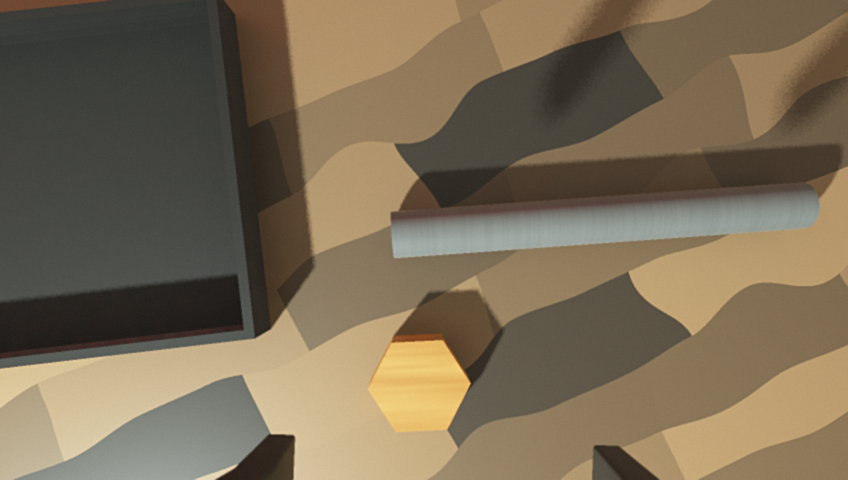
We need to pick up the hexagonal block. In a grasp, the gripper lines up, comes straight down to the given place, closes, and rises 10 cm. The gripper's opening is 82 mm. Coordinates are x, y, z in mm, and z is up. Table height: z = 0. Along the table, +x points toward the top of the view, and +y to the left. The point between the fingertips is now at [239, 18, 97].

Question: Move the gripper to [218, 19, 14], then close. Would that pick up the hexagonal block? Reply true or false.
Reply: false

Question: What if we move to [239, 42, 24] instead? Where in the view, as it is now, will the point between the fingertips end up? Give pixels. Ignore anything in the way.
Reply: [375, 394]

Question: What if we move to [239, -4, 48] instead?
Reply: [495, 412]

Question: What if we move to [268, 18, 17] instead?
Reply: [434, 322]
